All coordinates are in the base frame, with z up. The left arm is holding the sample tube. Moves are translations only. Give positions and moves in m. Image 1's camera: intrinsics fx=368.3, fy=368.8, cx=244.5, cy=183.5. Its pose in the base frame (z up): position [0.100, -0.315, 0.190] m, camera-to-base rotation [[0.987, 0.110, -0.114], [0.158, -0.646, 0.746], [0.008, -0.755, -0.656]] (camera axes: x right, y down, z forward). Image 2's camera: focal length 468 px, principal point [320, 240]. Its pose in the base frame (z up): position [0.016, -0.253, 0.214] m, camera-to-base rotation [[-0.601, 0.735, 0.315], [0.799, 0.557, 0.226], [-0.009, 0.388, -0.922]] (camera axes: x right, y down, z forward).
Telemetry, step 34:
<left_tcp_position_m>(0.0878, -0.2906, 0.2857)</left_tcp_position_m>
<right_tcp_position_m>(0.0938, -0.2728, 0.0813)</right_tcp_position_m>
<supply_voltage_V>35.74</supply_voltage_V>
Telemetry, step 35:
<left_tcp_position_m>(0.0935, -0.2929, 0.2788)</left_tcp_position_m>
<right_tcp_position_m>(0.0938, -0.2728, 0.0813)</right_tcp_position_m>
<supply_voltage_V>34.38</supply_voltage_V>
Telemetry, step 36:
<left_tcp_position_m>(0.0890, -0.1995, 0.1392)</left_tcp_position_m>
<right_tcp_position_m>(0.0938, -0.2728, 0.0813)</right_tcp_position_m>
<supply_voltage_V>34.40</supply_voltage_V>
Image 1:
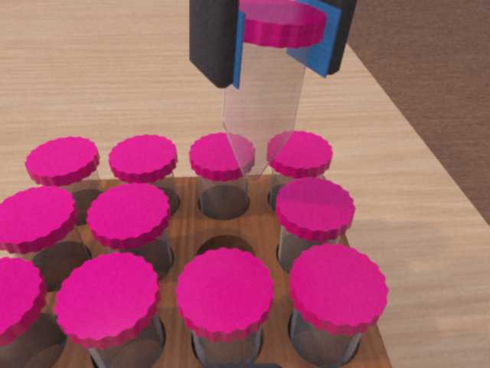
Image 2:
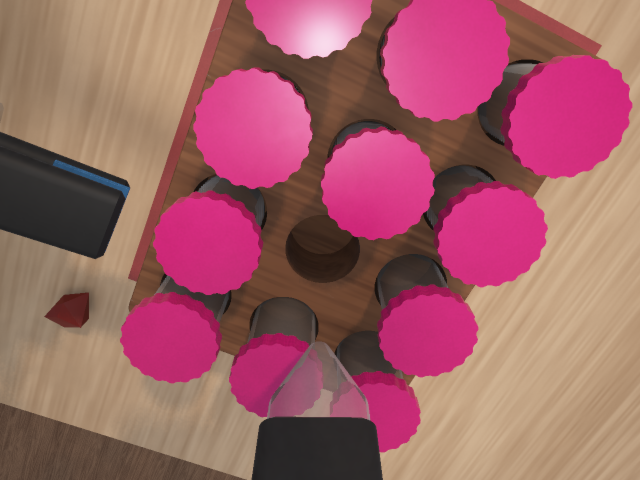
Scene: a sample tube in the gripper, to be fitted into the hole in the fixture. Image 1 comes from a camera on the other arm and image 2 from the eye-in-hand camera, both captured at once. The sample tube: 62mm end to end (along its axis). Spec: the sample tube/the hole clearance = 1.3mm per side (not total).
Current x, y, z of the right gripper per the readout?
(0.0938, -0.2728, 0.0813)
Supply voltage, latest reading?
34.40 V
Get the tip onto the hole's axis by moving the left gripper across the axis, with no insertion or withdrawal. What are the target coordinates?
(0.0785, -0.2063, 0.1392)
